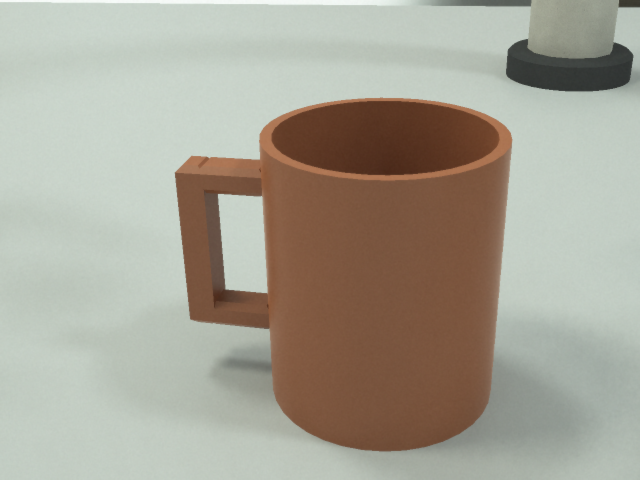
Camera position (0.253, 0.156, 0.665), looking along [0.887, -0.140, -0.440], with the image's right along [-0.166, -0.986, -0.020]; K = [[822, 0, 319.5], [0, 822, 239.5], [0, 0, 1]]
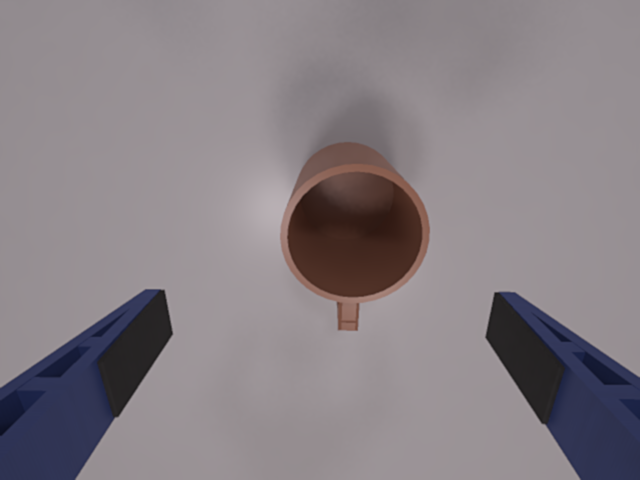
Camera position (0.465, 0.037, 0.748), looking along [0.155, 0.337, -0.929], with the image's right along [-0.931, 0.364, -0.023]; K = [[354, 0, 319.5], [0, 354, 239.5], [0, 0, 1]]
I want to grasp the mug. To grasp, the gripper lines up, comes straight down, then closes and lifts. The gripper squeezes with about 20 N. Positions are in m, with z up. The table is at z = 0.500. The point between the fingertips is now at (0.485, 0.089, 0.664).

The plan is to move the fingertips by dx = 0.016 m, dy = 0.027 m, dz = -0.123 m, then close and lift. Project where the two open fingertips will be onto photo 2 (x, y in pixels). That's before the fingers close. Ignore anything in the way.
(250, 244) and (390, 245)

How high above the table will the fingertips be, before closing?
0.041 m

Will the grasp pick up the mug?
No.
